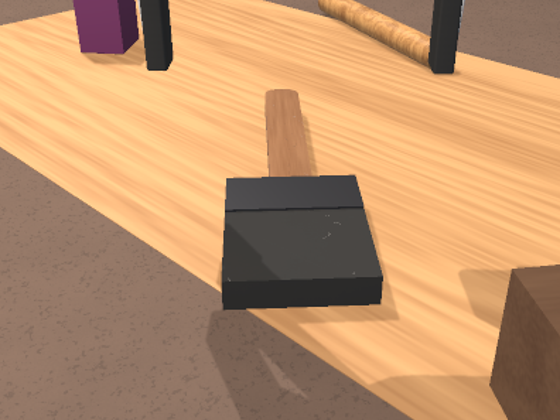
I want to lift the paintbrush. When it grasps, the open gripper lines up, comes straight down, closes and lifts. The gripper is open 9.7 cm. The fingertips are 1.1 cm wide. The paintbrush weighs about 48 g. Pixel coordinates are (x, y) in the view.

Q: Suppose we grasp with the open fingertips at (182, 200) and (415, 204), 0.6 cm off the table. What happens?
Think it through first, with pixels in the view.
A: Way in: clear.
The fingers overlap it by 0.7 cm from their tips.
Width at the pads: 5.5 cm
Once gripped, the pads press on it about 5° from head-on.
Weight: about 48 g
Center of mass: (291, 194), 0.5 cm horizontally from the middle of where it's gripped
The pads can hold that.
Answer: It's held firmly, and lifts cleanly.
